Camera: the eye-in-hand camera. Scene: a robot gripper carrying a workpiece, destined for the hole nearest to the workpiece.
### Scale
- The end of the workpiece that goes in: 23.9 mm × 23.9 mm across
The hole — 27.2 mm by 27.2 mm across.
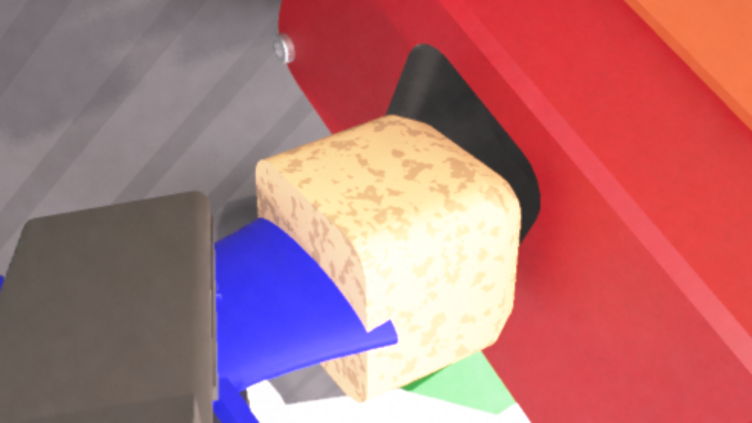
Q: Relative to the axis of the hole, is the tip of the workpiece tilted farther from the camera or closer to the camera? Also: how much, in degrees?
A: 0.0°
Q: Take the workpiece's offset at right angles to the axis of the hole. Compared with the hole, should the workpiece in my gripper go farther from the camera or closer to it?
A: It should go farther from the camera.
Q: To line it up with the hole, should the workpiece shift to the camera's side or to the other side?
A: the other side
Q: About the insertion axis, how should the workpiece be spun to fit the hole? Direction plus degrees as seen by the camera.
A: CW 23.0°
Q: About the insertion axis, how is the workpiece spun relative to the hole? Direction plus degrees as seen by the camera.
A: CCW 23.0°
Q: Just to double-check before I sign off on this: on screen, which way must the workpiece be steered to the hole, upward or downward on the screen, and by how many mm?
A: Upward, 6.2 mm
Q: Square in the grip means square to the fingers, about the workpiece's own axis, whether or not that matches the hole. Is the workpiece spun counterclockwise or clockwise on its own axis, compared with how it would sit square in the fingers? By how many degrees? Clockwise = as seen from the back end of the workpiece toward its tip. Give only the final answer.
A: Clockwise, 13.5°
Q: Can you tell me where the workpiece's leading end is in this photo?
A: (460, 218)
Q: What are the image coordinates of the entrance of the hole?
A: (451, 168)
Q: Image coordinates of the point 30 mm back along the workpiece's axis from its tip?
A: (248, 304)
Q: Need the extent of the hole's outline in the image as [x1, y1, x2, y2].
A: [371, 24, 554, 305]
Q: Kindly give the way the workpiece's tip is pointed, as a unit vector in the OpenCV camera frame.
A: [0.90, -0.29, 0.32]
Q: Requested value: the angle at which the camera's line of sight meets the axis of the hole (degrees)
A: 58.6°
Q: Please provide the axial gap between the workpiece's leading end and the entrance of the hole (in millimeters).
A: 3.8 mm
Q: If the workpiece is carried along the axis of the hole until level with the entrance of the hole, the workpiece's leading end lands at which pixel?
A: (485, 208)
